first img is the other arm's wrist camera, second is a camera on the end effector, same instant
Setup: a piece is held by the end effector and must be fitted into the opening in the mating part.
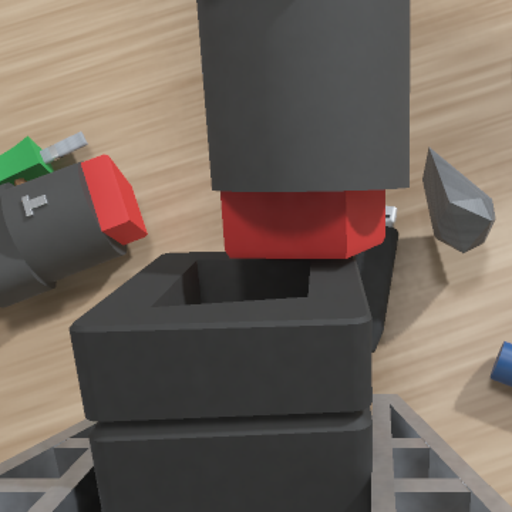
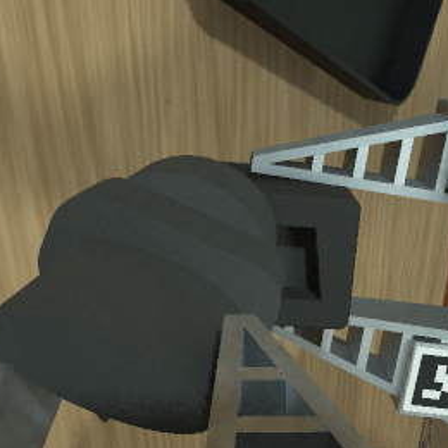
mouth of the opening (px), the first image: (244, 278)
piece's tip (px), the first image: (316, 248)
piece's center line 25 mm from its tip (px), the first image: (308, 30)
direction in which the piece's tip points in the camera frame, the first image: [0.01, 0.96, 0.28]
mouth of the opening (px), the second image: (267, 261)
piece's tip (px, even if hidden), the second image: (204, 217)
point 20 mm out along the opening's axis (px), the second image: (268, 294)
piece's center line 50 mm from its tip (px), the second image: (146, 304)
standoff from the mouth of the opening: 0.001 m
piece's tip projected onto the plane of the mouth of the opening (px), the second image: (204, 216)
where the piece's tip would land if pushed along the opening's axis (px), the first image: (316, 255)

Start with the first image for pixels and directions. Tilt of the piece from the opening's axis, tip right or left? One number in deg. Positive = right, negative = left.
0

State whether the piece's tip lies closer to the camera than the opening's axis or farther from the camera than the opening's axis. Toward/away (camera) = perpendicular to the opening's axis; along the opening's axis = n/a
farther

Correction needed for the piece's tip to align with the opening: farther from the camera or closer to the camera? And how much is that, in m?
closer, 0.011 m

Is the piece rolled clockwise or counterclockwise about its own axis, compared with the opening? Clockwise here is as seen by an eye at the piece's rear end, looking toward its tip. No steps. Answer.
clockwise

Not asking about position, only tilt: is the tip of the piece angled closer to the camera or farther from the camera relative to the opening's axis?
closer

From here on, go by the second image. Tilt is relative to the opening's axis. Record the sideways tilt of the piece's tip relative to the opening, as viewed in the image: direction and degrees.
Right, 3°

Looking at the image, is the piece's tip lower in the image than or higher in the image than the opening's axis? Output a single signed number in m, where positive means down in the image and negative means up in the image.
-0.009
